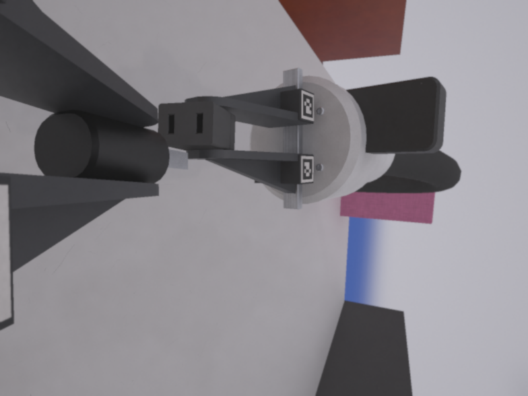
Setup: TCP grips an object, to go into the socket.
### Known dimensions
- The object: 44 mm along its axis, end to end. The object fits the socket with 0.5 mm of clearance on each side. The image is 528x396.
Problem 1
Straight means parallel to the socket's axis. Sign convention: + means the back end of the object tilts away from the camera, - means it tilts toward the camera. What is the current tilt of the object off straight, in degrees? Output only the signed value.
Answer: +4.4
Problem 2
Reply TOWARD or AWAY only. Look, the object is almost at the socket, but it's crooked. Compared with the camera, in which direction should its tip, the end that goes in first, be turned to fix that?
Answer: AWAY
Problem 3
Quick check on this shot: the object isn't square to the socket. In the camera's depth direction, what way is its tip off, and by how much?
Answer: Toward the camera, 4.4°
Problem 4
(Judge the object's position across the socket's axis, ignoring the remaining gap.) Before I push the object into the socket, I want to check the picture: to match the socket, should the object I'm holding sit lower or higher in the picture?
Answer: higher
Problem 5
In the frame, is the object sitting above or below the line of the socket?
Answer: Below
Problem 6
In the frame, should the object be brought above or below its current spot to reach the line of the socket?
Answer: Above
